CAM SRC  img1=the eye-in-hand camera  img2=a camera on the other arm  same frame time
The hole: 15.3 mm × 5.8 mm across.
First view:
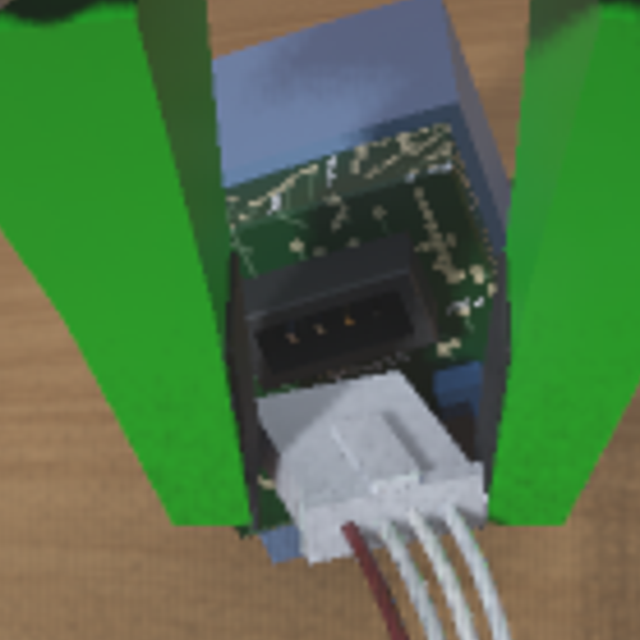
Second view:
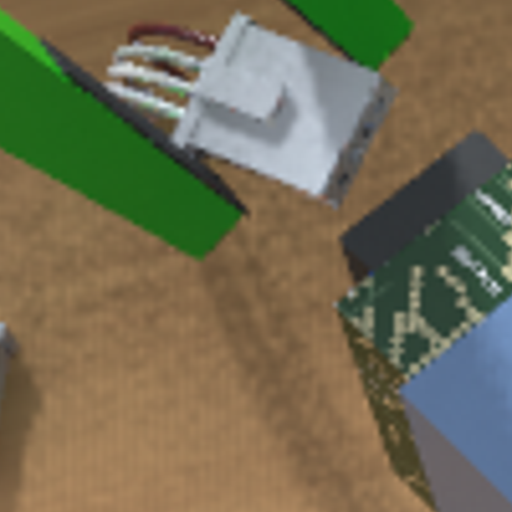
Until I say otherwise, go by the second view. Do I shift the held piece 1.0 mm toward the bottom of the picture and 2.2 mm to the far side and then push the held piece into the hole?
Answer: Not yet. That move goes the wrong way. Swing the held piece's rear end 19° toward the top of the picture, pivoting on its leading end. Turn it 18° counterclockwise, as seen from its rear end. Move the held piece 1.0 mm toward the bottom of the picture and 2.2 mm to the near side. Then slide it straight in.
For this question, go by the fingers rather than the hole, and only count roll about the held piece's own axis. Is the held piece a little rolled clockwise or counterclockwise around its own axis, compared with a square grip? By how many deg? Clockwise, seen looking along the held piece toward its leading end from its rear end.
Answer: Counterclockwise, 1°
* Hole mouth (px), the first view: [334, 332]
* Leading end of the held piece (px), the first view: [324, 407]
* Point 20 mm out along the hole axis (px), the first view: [332, 436]
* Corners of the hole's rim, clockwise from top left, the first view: [252, 332], [397, 289], [416, 334], [273, 375]
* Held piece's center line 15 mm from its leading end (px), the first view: [376, 485]
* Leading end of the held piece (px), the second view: [360, 142]
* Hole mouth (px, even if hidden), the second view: [412, 204]
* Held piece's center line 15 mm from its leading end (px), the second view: [252, 100]
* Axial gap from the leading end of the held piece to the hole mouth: 11.2 mm
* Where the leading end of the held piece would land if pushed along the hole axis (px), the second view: [425, 204]
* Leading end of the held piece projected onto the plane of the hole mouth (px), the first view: [325, 350]
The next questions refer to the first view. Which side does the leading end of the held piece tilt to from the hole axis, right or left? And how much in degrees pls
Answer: Left, 19°
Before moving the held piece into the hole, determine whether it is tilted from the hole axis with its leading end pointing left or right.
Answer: Left
